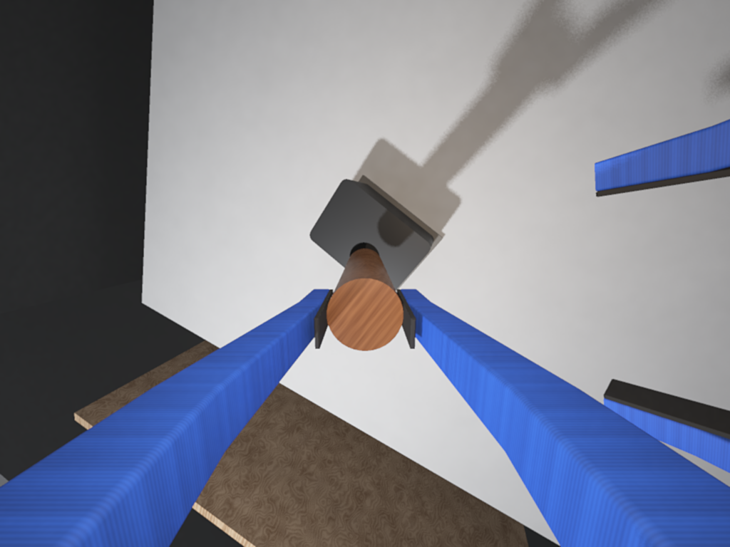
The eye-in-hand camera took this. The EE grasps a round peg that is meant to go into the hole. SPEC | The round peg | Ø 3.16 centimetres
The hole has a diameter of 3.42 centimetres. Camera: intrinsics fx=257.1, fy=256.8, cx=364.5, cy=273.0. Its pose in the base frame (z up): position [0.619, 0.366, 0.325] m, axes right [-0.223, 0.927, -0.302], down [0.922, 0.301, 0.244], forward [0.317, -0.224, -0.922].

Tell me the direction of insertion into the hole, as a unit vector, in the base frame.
[0.00, 0.00, -1.00]

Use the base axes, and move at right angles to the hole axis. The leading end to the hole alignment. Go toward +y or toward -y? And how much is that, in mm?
-y, 13.2 mm

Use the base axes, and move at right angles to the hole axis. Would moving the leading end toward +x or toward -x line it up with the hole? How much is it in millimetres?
+x, 5.0 mm
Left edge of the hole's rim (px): [349, 257]
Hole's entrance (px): [364, 258]

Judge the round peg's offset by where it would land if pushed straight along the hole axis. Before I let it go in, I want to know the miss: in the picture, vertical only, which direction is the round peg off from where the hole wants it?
Up
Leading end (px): [365, 266]

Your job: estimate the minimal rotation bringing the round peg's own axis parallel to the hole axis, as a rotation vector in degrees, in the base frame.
[16, 8, 0]
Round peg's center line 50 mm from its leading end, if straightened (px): [344, 281]
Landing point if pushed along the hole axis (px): [377, 257]
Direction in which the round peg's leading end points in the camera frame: [0.00, -0.19, 0.98]

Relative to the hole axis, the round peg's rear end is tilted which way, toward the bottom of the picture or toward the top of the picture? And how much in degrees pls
Up, 4°

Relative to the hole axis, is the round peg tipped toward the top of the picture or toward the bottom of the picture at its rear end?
Up

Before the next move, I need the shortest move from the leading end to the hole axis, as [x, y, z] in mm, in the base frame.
[5.0, -13.2, 0.0]

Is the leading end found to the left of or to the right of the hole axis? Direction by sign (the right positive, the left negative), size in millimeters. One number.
14.0

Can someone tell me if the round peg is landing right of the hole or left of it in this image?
It's landing right of it.
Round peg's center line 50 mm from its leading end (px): [365, 277]
